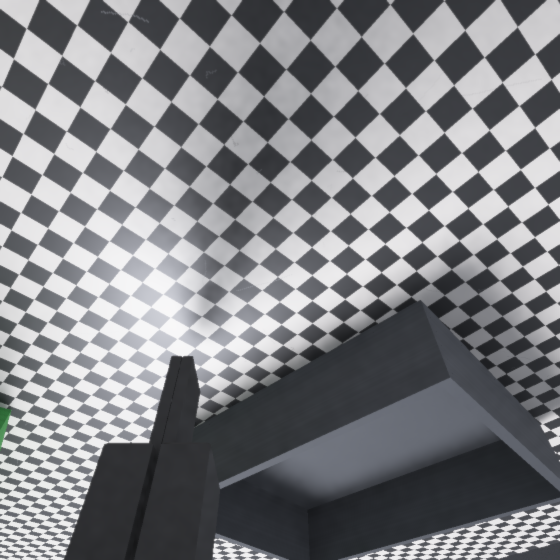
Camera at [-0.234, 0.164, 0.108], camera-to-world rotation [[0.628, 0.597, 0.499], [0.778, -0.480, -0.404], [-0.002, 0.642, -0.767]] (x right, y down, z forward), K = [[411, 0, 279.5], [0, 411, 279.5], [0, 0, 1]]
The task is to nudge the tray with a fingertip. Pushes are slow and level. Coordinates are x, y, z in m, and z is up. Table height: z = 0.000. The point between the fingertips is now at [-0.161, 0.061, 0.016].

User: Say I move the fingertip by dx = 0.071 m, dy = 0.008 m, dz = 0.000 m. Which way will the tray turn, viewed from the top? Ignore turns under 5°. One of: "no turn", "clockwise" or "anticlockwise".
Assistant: no turn
